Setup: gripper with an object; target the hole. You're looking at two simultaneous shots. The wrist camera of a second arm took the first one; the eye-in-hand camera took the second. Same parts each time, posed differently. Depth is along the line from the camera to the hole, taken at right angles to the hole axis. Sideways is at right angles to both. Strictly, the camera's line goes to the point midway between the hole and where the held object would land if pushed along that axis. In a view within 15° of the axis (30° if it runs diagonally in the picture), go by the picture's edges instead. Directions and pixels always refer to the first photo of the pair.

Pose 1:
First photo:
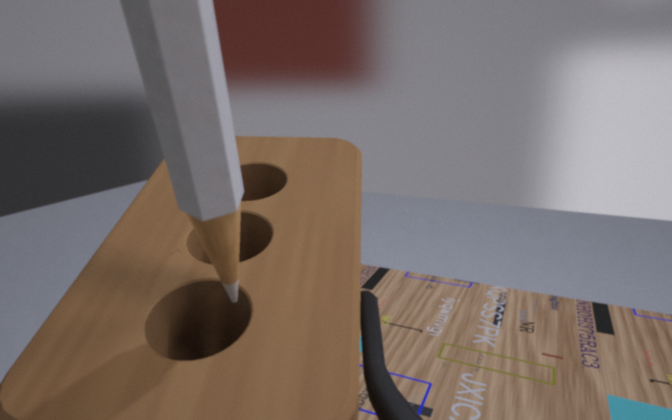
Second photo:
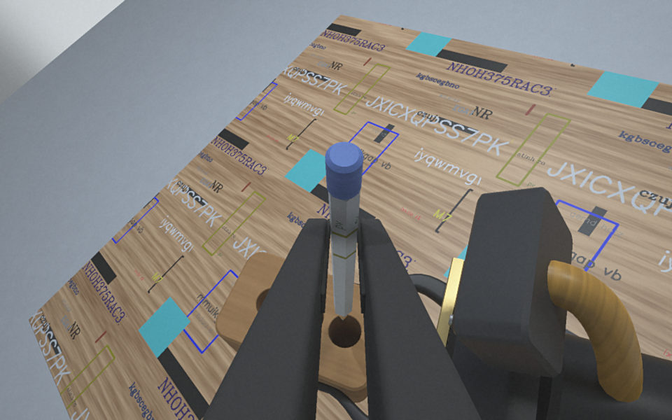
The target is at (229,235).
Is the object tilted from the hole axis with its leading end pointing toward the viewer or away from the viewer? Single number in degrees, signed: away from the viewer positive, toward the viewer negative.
2.0

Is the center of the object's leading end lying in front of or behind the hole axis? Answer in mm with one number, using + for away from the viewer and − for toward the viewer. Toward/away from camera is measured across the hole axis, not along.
-16

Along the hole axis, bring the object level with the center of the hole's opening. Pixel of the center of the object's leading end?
(234,302)

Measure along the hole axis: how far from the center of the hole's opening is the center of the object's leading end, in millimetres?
0 mm

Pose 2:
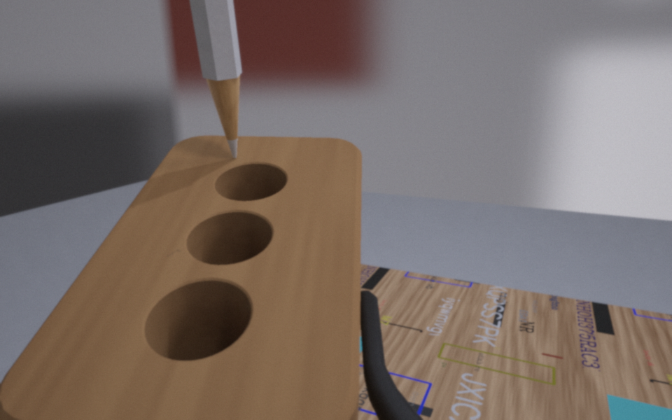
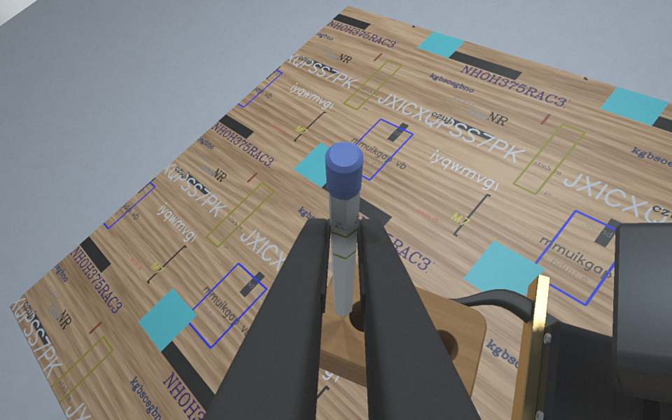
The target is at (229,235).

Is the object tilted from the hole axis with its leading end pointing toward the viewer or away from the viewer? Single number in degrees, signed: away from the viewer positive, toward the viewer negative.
-3.9

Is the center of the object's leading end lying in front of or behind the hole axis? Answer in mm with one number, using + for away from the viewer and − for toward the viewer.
28

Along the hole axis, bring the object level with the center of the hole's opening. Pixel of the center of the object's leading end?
(235,158)

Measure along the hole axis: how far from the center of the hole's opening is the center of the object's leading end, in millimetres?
0 mm

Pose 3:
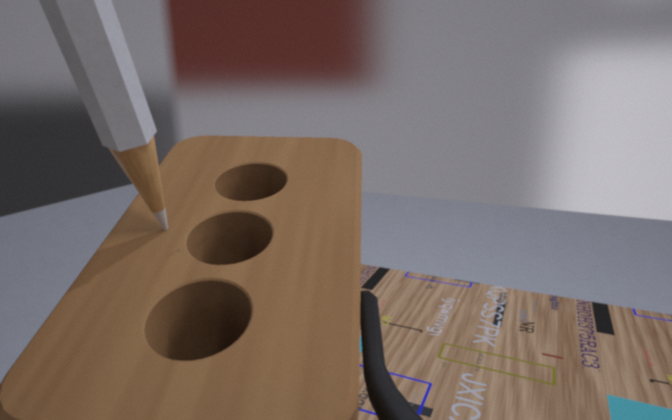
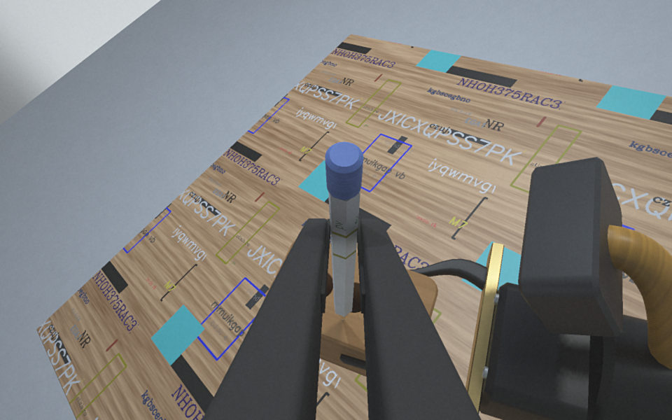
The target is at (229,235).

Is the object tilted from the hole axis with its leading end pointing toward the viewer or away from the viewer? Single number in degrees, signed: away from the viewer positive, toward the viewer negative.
1.0

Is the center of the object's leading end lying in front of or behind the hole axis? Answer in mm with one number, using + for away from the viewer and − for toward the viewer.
6

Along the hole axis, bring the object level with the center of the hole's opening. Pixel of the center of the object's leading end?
(166,229)

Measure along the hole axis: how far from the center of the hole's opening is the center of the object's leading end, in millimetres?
0 mm

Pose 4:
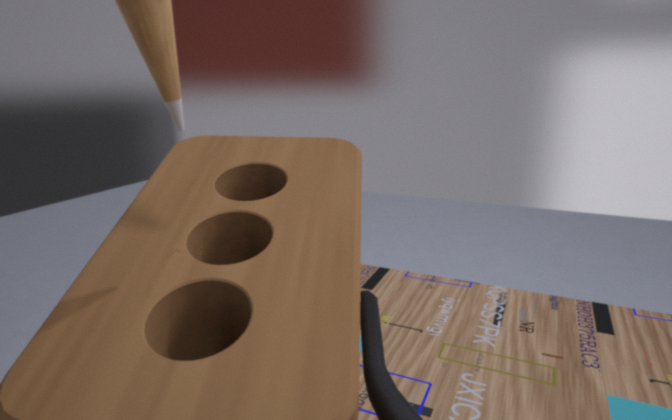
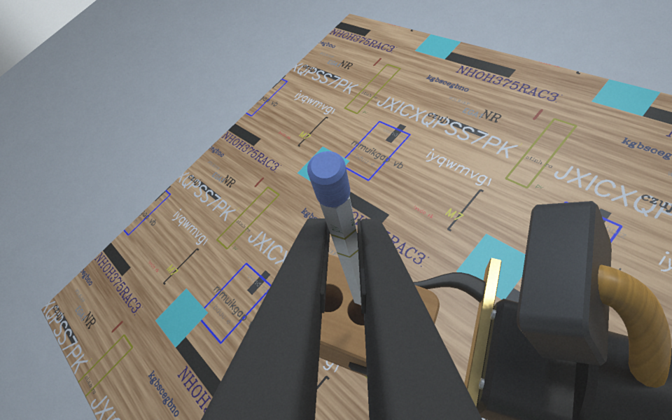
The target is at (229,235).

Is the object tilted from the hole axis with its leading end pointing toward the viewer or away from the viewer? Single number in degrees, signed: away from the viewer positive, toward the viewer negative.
-6.3

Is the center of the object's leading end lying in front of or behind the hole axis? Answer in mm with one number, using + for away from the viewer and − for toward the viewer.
0

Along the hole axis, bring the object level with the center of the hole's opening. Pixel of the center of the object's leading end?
(206,240)

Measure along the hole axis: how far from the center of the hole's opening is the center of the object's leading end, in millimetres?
21 mm
